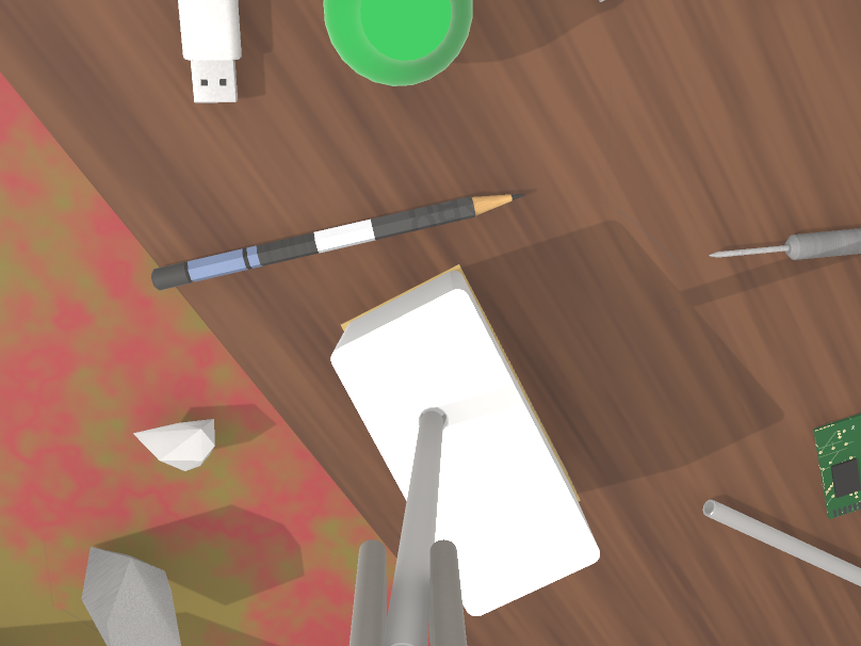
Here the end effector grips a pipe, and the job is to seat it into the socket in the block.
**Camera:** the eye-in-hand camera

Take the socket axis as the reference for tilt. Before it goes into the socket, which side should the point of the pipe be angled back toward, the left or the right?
It should be angled back toward the left.
